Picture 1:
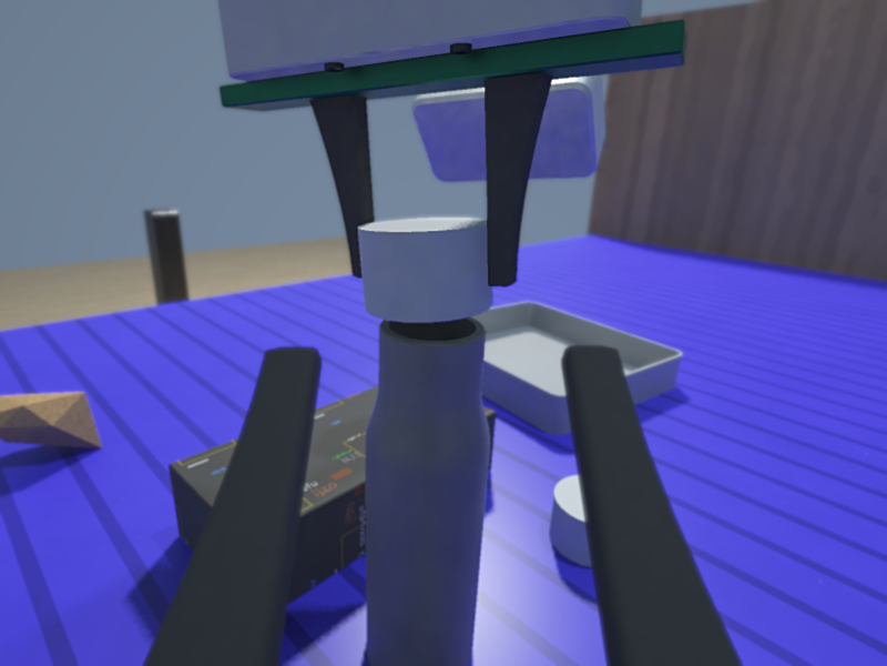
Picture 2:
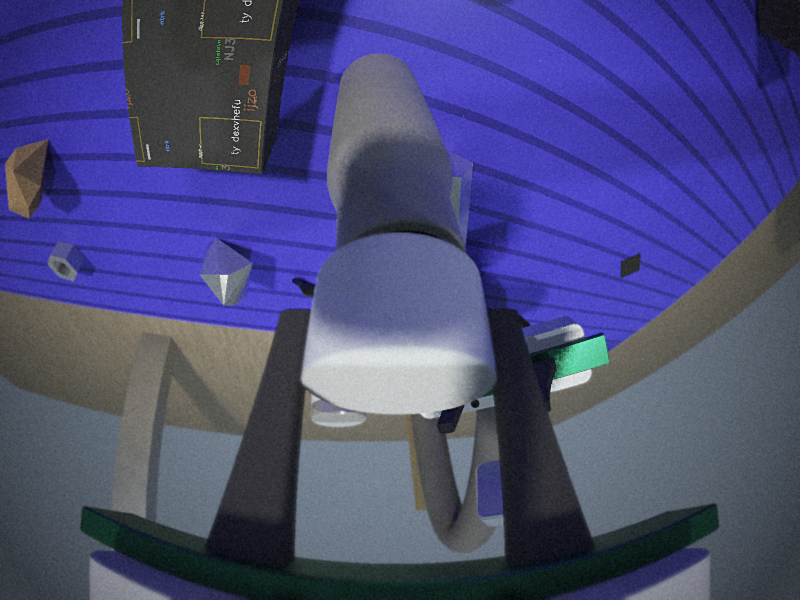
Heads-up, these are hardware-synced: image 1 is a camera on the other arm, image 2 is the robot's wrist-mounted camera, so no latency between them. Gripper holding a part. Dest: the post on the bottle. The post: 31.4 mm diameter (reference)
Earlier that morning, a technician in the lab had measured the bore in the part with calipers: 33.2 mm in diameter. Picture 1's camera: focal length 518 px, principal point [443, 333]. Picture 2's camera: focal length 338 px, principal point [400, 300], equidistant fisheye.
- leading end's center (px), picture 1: [429, 304]
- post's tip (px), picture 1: [432, 325]
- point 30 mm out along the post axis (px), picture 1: [436, 221]
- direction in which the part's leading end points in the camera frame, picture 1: [0.04, 0.95, 0.30]
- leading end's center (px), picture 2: [398, 291]
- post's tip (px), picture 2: [401, 269]
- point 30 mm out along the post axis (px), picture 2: [417, 392]
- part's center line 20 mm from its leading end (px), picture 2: [399, 374]
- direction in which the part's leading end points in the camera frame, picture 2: [0.00, -0.82, 0.57]
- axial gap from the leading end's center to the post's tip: 6.1 mm
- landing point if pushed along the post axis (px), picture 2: [396, 270]
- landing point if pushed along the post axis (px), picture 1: [428, 324]
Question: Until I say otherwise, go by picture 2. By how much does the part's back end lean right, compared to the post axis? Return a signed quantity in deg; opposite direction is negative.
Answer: -5
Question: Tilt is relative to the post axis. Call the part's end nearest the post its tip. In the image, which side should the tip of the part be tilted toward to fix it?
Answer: Left
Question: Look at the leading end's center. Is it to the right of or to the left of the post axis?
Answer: left
